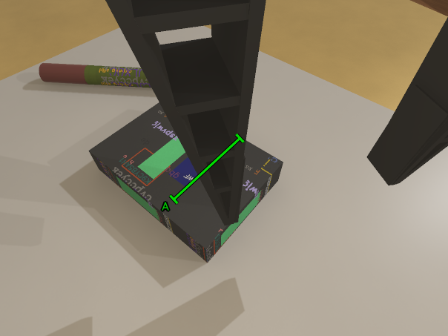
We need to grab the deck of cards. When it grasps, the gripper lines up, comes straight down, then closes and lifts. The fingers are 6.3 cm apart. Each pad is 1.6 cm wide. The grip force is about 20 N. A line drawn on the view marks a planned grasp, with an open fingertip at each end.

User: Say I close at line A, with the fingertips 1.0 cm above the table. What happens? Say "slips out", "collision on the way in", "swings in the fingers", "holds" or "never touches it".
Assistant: collision on the way in
